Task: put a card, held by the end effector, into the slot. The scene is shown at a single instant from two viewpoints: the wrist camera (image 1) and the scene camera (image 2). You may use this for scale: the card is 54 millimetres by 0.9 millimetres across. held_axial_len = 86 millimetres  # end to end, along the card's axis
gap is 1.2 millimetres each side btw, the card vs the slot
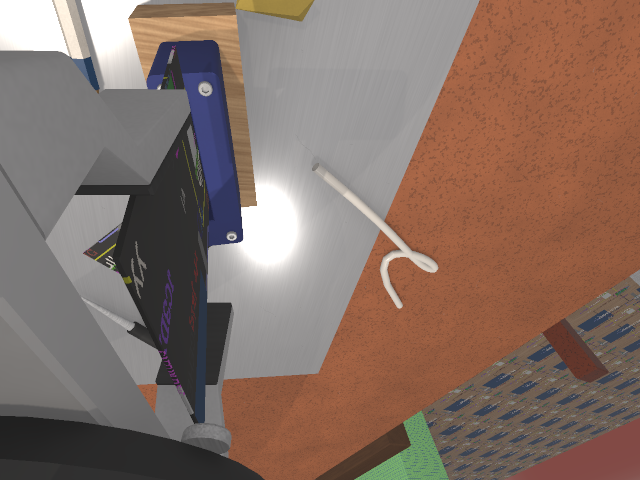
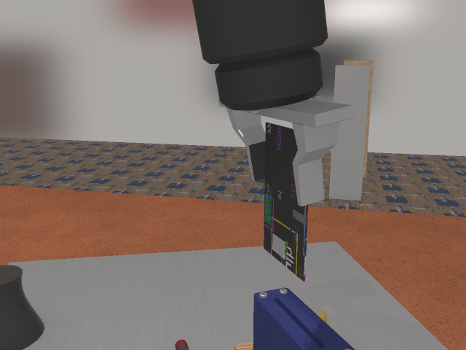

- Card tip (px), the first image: (193, 134)
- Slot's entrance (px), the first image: (198, 169)
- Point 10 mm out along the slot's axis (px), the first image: (198, 182)
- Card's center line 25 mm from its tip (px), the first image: (189, 175)
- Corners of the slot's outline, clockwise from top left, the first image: (179, 103), (188, 103), (213, 220), (206, 221)
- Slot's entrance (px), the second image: (296, 320)
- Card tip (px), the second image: (282, 263)
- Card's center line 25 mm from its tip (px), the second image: (283, 226)
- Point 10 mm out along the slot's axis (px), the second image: (297, 304)
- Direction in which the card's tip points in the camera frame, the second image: [0.00, 0.97, 0.23]
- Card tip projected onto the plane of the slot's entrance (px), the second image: (281, 297)
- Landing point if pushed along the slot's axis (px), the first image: (196, 106)
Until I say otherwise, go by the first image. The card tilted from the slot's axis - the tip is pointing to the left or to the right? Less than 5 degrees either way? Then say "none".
none
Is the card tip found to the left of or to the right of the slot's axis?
Left
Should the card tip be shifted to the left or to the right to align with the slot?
Right
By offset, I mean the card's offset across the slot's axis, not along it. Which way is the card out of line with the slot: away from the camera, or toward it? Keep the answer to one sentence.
It is out of line toward the camera.
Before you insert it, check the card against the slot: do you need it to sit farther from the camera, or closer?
Farther
